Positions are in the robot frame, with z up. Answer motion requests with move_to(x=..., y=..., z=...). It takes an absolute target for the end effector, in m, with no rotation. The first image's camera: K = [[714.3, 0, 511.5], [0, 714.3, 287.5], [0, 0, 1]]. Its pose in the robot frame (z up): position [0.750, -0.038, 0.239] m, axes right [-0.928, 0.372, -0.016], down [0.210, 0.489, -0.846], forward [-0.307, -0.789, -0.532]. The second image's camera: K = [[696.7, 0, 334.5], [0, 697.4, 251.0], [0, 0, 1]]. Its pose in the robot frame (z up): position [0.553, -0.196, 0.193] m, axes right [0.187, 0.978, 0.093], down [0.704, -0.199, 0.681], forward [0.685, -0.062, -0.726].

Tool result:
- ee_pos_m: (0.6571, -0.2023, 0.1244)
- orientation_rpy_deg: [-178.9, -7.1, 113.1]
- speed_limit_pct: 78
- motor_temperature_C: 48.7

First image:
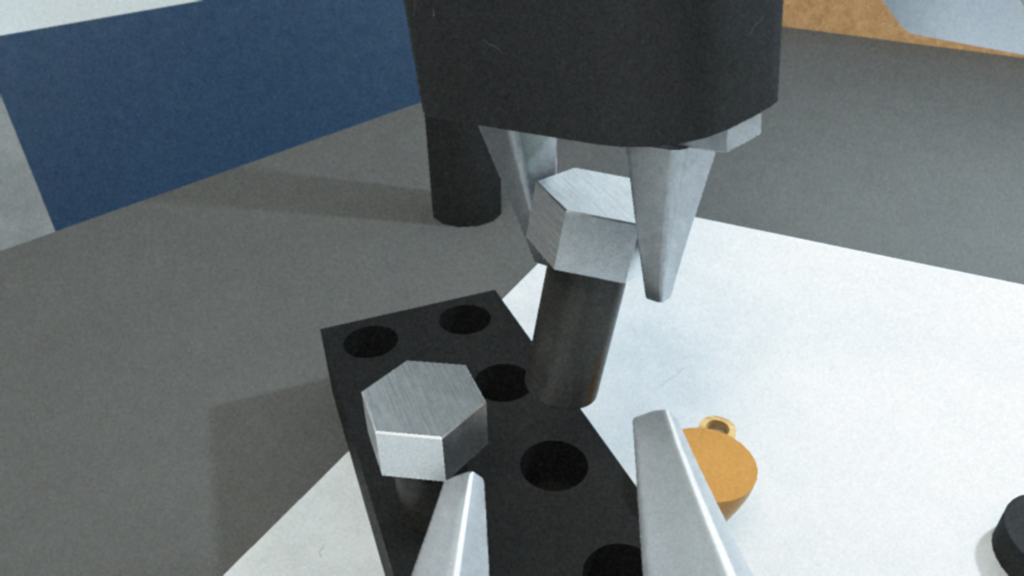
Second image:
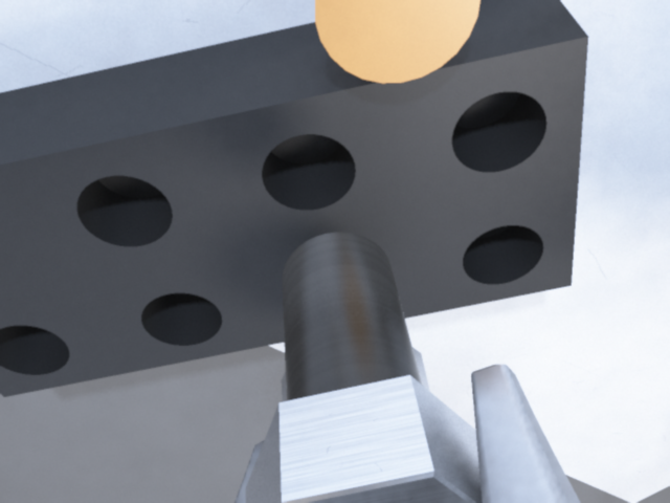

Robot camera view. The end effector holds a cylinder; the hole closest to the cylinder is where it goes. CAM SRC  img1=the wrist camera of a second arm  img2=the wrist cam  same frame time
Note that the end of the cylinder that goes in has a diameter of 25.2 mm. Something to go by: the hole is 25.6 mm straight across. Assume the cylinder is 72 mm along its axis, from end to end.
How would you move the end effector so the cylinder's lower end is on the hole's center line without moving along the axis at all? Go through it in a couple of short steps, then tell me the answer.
Now at (0.6571, -0.2023, 0.1244)
Move by (0.0000, -0.0038, 0.0000)
x: 0.6571 + 0.0000 = 0.6571
y: -0.2023 - 0.0038 = -0.2061
z: 0.1244 + 0.0000 = 0.1244
Final answer: move_to(x=0.6571, y=-0.2061, z=0.1244)
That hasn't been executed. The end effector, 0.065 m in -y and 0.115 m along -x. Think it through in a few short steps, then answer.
Now at (0.6571, -0.2023, 0.1244)
Move by (-0.1150, -0.0650, 0.0000)
x: 0.6571 - 0.1150 = 0.5421
y: -0.2023 - 0.0650 = -0.2673
z: 0.1244 + 0.0000 = 0.1244
Final answer: move_to(x=0.5421, y=-0.2673, z=0.1244)
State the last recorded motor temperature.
48.7 C
